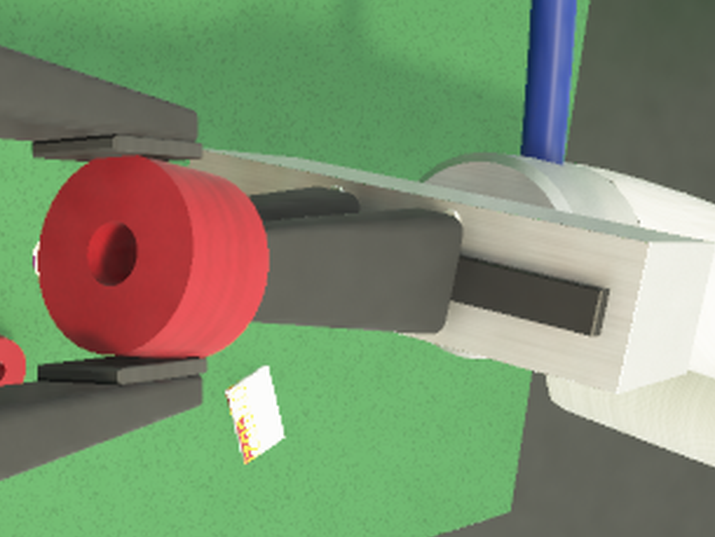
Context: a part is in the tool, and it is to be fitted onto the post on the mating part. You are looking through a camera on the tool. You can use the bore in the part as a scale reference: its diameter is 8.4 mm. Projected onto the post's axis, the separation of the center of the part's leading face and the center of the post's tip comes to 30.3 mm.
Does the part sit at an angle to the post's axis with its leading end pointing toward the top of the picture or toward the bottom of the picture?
Down
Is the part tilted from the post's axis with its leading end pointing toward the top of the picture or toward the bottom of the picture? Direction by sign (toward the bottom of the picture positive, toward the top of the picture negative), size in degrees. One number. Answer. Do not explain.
6
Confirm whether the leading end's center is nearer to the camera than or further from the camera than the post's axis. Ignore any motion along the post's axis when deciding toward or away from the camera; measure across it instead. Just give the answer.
Nearer
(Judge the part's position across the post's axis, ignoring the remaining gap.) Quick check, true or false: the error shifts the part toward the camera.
True
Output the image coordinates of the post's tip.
[48, 259]
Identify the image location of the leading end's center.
[191, 265]
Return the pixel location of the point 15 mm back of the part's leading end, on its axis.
[121, 255]
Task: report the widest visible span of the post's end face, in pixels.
44 px
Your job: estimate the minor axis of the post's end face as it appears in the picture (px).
32 px
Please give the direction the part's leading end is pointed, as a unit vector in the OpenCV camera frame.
[0.58, 0.08, 0.81]
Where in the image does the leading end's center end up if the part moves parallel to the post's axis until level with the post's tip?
[304, 262]
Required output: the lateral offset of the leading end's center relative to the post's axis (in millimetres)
54.2 mm
